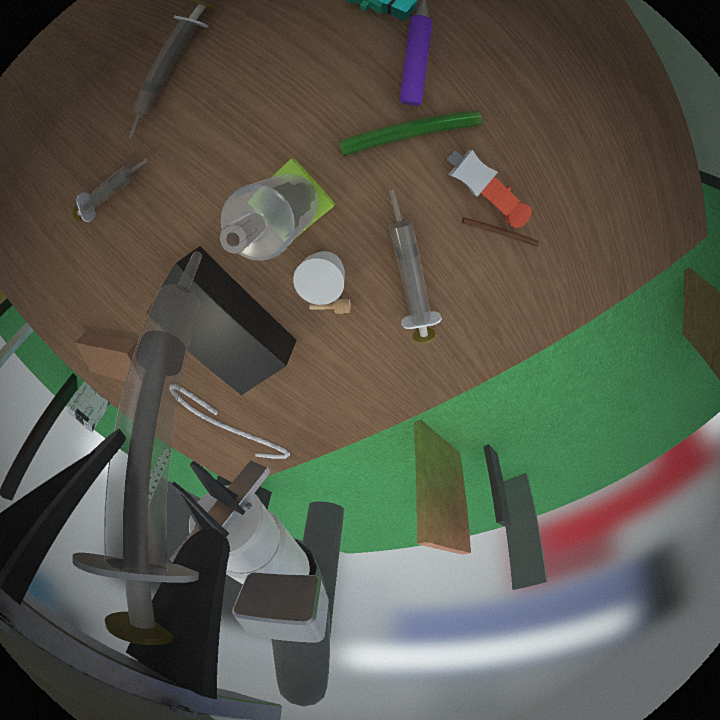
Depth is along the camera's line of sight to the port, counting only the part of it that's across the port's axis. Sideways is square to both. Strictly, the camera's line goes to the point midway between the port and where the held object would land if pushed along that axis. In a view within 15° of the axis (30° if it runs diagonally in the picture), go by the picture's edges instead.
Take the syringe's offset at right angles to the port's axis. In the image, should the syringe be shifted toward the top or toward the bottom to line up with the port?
Toward the bottom
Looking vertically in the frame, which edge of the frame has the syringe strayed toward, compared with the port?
The top edge
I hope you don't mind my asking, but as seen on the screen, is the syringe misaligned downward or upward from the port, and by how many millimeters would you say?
Upward, 3.3 mm
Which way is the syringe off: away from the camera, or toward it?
away
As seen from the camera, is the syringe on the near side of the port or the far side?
far
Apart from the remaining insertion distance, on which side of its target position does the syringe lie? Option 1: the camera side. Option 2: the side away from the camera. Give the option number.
2
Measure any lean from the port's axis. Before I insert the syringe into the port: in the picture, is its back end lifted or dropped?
Dropped
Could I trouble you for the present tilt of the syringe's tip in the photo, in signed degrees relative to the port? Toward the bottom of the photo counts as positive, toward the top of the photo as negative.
-20°
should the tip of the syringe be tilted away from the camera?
no
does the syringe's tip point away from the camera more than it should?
yes
